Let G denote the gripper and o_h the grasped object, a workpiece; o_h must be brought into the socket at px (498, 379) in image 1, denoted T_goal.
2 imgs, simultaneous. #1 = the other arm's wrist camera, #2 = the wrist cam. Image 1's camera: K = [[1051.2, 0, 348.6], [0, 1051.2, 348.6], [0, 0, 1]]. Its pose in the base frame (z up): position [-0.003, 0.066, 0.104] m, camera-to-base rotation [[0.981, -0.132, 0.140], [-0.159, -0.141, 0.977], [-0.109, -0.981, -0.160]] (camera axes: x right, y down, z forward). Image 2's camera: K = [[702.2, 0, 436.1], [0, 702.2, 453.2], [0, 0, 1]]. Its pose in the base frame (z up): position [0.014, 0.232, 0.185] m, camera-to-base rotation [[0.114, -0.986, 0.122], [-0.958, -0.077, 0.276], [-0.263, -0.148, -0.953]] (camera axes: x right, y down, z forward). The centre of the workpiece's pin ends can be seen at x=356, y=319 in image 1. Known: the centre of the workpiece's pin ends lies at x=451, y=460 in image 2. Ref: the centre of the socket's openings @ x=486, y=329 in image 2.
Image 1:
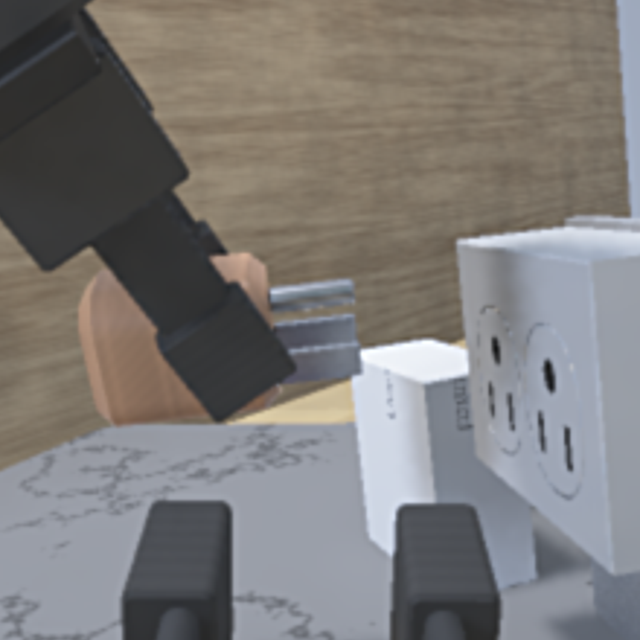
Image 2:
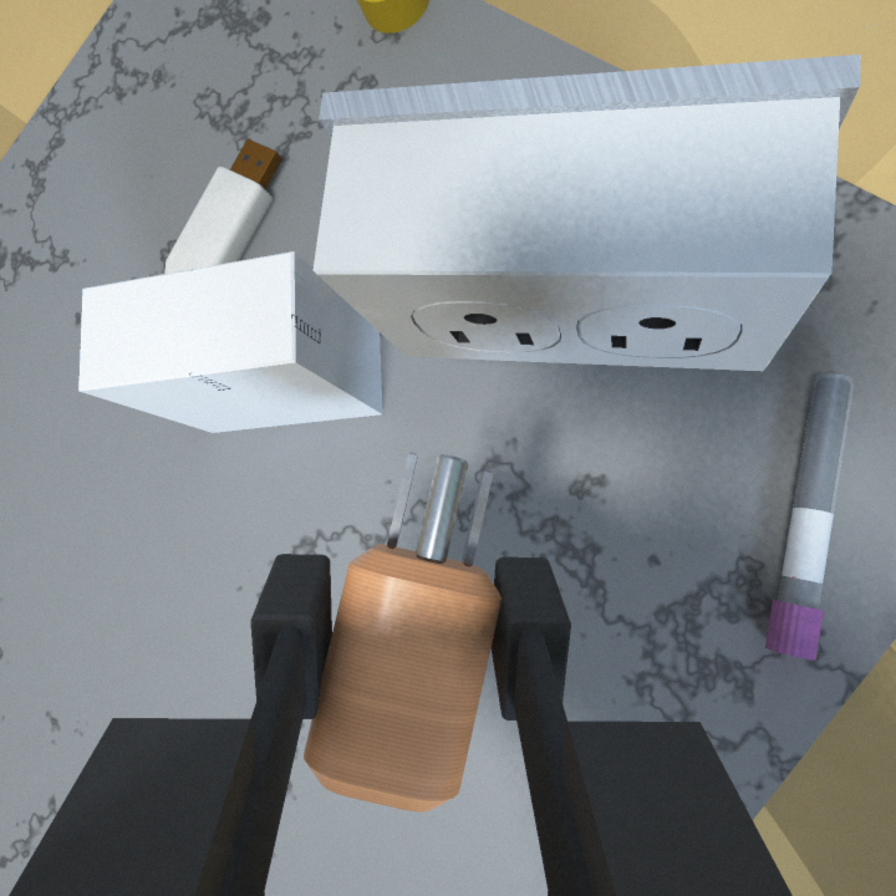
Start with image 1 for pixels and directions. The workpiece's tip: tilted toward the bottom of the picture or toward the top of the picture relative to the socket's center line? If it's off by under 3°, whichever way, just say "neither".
neither
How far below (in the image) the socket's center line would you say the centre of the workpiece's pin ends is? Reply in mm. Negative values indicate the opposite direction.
-15
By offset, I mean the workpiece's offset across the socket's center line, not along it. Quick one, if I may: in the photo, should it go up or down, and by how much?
Down, 15 mm
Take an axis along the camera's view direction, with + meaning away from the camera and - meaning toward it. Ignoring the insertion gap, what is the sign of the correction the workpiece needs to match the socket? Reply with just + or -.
+
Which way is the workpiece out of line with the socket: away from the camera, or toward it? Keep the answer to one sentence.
It is out of line toward the camera.
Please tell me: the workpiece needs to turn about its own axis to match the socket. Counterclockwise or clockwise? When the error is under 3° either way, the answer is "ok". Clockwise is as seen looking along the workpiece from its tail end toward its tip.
counterclockwise
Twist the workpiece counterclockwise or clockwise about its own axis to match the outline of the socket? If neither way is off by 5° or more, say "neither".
counterclockwise
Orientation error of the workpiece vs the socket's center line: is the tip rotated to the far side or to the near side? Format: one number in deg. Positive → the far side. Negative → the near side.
-6.6
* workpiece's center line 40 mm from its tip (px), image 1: x=145, y=344
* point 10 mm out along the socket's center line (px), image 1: x=449, y=386
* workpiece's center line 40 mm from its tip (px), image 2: x=394, y=711
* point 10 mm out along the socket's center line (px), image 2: x=481, y=382
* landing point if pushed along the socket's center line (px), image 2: x=469, y=299
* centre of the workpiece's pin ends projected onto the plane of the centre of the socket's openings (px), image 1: x=492, y=301
